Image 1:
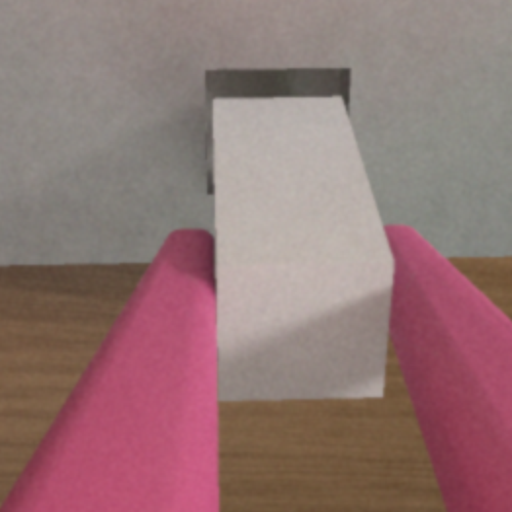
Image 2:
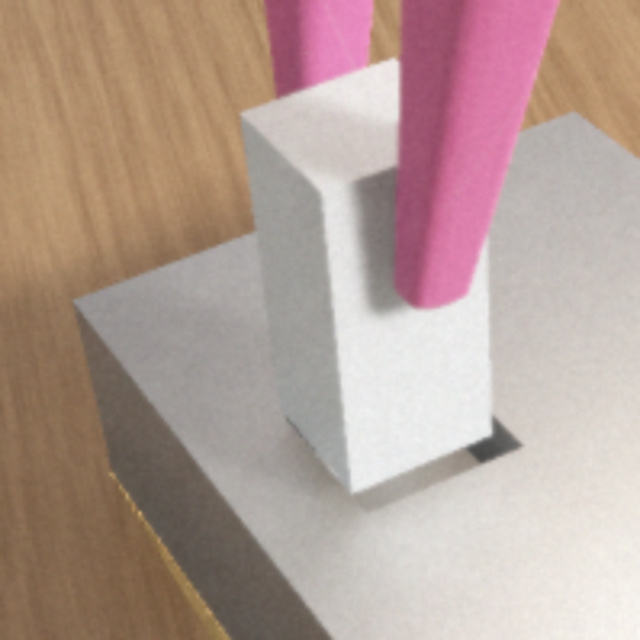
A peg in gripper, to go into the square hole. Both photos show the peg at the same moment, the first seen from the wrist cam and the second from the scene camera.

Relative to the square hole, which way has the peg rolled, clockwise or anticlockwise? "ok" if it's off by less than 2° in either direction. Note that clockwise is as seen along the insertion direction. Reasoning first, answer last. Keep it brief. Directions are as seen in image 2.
Across its tip, its midline runs from (314, 449) to (450, 393)
Matched to the square hole, that would run from (314, 449) to (450, 393)
So it's rolled about 0°
Answer: ok
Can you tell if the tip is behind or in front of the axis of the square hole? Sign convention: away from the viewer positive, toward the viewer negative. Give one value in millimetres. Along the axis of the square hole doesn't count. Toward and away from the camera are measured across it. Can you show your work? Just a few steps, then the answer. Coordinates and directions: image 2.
Image 2: tip at (383, 421), square hole at (401, 431)
Image 1: tip at (276, 153), square hole at (277, 133)
Let g be the gap along the axis, d the offset away from image 2's camera, and s the offset to the right in image 2
s ≈ -2.3 mm
In image 2 it looks 1.6 mm out along the axis: 0.77 g + 0.64 d = 1.6
In image 1 it looks 3.4 mm out along the axis: 0.48 g - 0.5 d - 0.72 s = 3.4
Solving: g = 2.8 mm, d = -0.8 mm
Answer: -0.8
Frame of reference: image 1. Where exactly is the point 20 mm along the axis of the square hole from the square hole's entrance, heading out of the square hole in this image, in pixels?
(286, 197)
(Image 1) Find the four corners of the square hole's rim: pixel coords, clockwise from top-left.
(204, 69), (351, 67), (344, 192), (207, 194)
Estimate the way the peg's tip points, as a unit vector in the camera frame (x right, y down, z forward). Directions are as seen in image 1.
[-0.03, -0.42, 0.91]
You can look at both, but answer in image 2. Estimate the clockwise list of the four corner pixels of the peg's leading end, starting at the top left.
(279, 407), (412, 353), (491, 434), (352, 493)
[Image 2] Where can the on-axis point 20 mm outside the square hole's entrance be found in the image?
(392, 308)
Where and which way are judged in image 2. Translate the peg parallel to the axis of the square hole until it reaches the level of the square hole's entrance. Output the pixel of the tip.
(384, 436)
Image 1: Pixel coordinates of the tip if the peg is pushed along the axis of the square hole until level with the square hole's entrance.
(275, 145)
